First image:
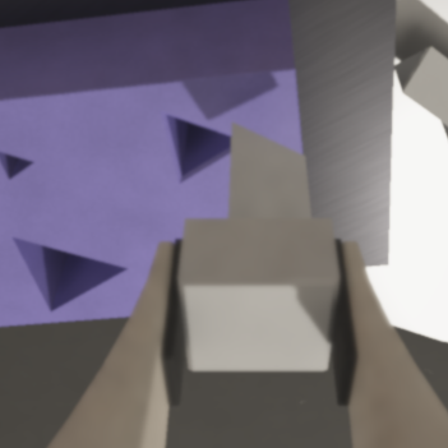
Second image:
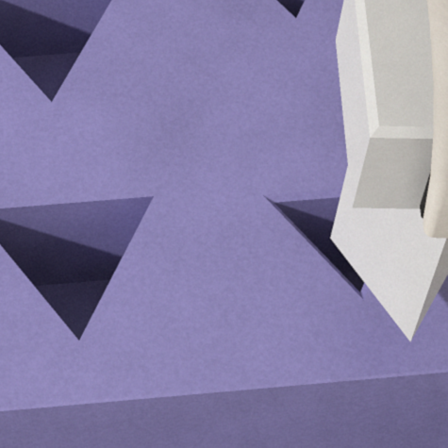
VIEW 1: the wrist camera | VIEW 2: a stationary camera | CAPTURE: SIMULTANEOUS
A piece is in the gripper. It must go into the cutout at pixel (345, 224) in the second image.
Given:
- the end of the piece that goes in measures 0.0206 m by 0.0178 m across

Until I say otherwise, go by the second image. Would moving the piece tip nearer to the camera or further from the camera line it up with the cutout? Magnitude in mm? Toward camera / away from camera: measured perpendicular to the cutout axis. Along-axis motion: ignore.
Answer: further, 13.4 mm

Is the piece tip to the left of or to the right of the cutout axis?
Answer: right

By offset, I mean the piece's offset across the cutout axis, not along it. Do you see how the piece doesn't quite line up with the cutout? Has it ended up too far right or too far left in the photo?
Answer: It's ended up too far right.

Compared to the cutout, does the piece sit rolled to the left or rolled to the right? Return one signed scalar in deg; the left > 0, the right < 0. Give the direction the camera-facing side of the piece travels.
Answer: 6.9

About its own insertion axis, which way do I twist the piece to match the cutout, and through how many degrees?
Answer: Counterclockwise, through 6.9 degrees.
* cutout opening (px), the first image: (196, 146)
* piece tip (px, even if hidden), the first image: (256, 153)
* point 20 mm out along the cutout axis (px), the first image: (190, 196)
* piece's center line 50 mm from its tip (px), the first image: (258, 317)
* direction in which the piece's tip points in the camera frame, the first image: [0.00, -0.65, 0.76]
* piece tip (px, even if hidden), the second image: (401, 275)
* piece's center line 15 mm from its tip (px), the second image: (419, 219)
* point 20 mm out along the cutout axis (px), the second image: (364, 150)
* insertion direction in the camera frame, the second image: [0.00, 0.59, 0.81]
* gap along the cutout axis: 10.3 mm
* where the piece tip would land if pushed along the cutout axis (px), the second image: (390, 310)
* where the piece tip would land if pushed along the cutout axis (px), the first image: (256, 129)
